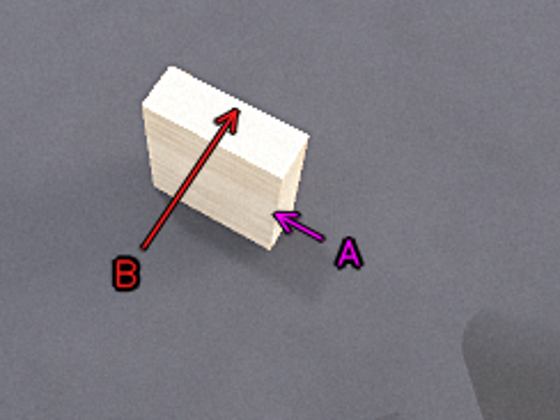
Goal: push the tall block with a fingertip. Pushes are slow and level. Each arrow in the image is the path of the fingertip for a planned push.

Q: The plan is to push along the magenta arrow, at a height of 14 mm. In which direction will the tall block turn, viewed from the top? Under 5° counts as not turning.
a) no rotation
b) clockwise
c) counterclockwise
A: a
